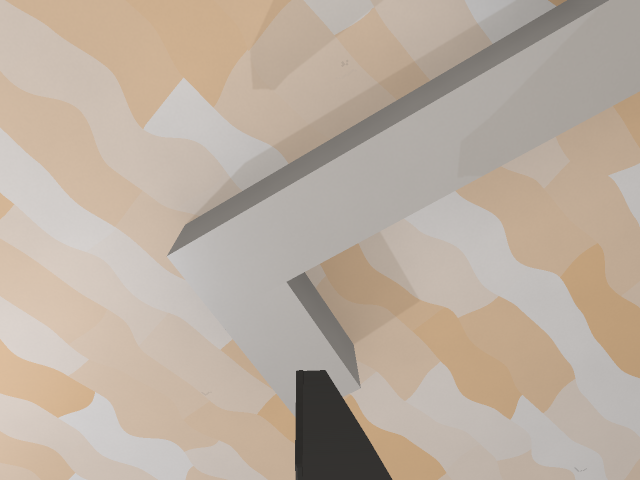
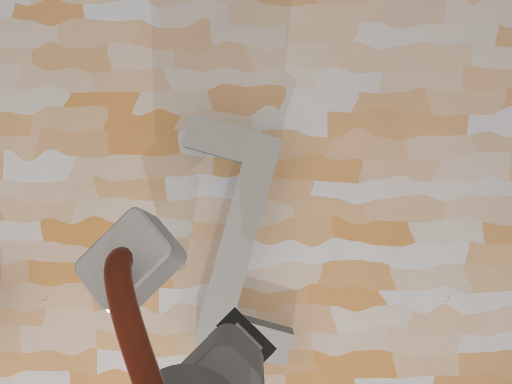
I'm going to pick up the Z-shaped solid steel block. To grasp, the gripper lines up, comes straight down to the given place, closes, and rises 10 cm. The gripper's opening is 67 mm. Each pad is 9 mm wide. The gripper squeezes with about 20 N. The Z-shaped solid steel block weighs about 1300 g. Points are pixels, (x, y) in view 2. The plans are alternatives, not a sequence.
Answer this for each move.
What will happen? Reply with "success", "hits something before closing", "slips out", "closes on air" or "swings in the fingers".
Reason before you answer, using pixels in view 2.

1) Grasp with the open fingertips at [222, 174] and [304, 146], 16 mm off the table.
Way in: clear.
The fingers overlap it by 9 mm from their tips.
They meet a corner or a slope.
That's too steep for friction to hold.
Answer: slips out

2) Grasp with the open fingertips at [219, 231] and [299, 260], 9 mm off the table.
Way in: clear.
The fingers overlap it by 16 mm from their tips.
Width at the pads: 25 mm
Once gripped, the pads press on it head-on.
Weight: about 1300 g
Center of mass: [238, 239], 1 mm horizontally from the middle of where it's gripped
The pads can hold that.
Answer: success

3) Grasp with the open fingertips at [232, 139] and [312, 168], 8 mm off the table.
Way in: a finger hits the Z-shaped solid steel block at [232, 131].
Answer: hits something before closing
